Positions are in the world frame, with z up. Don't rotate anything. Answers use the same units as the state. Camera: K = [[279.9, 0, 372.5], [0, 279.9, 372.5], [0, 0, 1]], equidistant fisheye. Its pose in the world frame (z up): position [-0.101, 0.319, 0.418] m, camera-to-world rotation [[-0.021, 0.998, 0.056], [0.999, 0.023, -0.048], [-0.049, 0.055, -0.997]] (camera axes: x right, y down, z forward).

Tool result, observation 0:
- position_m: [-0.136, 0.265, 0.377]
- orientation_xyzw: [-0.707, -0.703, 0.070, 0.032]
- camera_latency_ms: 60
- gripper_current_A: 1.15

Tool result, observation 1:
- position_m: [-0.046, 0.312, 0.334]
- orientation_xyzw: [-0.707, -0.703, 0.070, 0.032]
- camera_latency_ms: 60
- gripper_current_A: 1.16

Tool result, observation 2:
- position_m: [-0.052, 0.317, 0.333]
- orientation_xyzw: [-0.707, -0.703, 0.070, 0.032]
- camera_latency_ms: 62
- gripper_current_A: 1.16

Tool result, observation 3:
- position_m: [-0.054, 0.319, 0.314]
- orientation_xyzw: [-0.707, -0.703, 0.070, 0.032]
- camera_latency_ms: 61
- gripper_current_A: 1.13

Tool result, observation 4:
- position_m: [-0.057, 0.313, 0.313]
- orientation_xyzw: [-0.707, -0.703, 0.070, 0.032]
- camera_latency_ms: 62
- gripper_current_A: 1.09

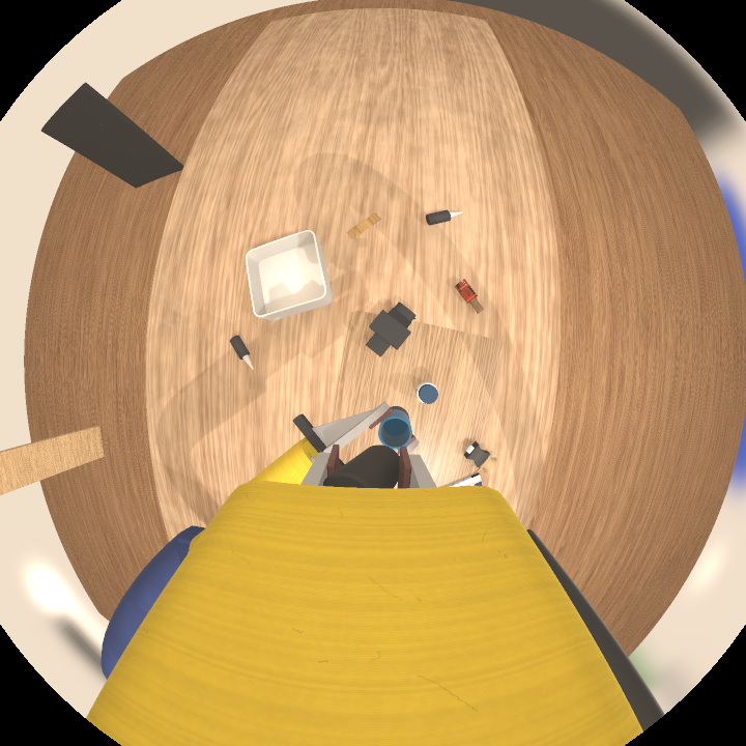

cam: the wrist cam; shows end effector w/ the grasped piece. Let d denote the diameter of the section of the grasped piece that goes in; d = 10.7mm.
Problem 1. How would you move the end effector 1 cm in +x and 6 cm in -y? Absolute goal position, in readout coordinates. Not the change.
[-0.047, 0.253, 0.313]
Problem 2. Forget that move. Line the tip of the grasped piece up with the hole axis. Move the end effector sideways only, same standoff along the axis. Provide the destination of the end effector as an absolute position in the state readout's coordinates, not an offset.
[-0.063, 0.312, 0.313]
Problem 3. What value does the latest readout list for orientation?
[-0.707, -0.703, 0.070, 0.032]
